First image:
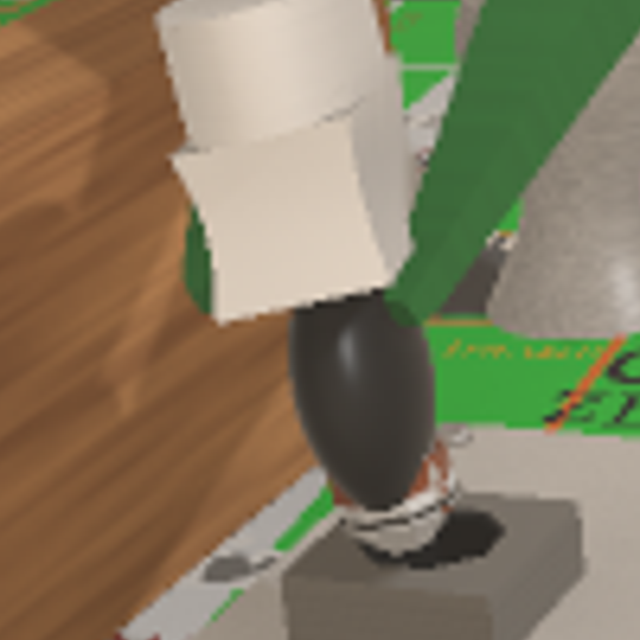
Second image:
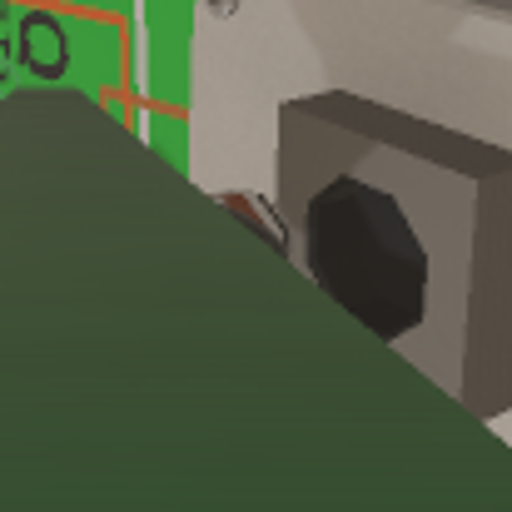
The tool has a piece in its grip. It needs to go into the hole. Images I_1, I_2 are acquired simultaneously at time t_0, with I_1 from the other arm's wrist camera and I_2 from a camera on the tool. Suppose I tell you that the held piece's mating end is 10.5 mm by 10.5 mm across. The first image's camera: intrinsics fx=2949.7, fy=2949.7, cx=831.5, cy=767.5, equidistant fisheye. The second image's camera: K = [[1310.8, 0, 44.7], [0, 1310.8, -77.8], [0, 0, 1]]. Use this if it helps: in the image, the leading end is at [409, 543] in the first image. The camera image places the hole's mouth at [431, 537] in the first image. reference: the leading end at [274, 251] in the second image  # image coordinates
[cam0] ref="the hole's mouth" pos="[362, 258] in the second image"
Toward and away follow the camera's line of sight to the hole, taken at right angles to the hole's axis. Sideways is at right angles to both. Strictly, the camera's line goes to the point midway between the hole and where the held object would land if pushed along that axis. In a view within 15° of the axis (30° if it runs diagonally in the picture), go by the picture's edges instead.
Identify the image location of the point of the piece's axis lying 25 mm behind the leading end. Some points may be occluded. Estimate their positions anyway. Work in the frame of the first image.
[339, 287]
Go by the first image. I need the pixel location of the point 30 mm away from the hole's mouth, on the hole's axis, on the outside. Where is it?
[400, 237]
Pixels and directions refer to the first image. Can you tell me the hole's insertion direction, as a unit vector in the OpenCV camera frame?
[0.04, 0.87, 0.49]
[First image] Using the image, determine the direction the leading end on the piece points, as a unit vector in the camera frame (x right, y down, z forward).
[0.21, 0.89, 0.41]
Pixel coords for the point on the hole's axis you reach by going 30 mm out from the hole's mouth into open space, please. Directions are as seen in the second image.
[75, 358]
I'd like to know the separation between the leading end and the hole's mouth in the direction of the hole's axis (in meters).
0.0030
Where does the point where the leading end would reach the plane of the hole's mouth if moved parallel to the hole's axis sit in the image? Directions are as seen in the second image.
[298, 243]
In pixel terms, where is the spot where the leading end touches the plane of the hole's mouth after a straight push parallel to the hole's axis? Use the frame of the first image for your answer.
[412, 572]
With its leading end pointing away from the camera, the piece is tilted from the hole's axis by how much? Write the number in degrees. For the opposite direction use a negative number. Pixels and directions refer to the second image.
7
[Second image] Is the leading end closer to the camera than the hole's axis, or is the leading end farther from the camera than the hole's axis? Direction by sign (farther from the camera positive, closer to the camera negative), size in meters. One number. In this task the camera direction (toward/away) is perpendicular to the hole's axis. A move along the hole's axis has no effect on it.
0.0071
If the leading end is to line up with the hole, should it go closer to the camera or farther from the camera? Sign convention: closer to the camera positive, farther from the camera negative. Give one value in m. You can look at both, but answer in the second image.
0.0071
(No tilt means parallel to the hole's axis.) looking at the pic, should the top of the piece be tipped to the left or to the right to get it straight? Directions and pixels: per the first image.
right
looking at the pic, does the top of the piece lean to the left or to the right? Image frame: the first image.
left
